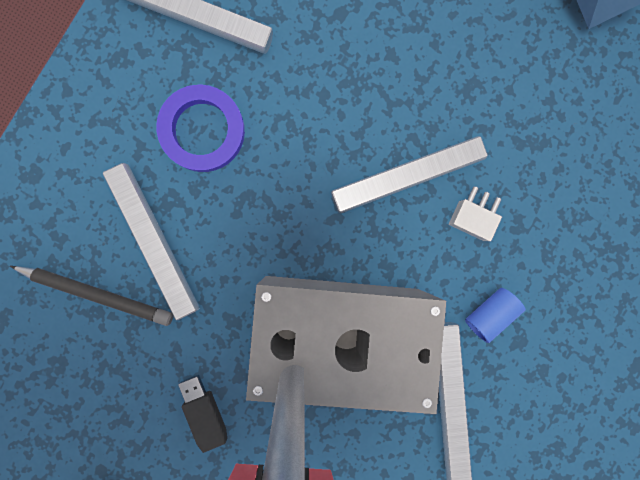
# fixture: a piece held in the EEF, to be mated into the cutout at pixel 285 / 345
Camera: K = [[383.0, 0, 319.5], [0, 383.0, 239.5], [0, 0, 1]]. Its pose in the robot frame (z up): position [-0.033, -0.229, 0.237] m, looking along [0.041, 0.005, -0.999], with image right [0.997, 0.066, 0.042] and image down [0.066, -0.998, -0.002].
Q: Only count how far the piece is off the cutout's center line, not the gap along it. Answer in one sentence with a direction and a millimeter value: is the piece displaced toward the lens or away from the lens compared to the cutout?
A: It is displaced 16 mm away from the lens.

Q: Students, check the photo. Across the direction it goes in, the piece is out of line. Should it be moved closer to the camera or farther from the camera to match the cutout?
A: Closer

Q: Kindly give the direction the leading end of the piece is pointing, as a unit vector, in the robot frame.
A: [0.00, 0.01, -1.00]
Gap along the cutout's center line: 2 mm
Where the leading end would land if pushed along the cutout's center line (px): (294, 378)
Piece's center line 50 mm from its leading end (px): (291, 431)
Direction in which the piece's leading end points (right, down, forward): [-0.04, -0.01, 1.00]

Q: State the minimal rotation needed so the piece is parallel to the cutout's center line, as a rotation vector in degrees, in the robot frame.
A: [-1, 0, 0]

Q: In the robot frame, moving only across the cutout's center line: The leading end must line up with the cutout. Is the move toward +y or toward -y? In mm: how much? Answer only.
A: +y, 16 mm

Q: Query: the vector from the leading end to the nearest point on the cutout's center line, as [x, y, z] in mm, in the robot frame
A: [-5.4, 16.1, 0.0]
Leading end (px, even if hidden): (294, 379)
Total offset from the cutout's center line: 17 mm
